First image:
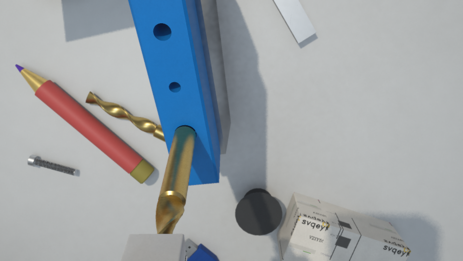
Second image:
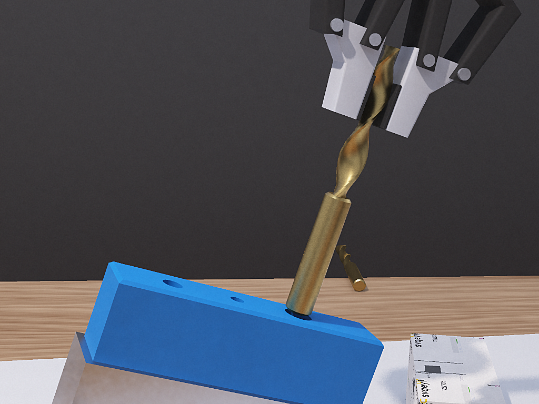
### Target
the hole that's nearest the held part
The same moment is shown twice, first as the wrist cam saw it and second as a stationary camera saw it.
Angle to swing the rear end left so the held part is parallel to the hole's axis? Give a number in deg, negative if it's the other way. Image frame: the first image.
-1
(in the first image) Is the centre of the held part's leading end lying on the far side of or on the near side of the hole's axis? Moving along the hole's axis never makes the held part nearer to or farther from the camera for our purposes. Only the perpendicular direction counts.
Near side
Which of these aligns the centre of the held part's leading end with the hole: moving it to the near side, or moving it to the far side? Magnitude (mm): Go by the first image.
1 mm to the far side
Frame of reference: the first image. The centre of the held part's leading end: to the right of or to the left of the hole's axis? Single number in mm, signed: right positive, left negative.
0
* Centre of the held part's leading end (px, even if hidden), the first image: (185, 134)
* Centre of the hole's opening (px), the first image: (185, 134)
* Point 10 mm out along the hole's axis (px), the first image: (183, 146)
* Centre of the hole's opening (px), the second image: (298, 314)
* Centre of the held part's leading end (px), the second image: (297, 311)
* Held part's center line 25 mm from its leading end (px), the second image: (319, 251)
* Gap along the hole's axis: 1 mm
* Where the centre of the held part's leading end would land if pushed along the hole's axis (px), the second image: (296, 314)
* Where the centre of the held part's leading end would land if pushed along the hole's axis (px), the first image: (185, 133)
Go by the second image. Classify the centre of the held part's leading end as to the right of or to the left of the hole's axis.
Left
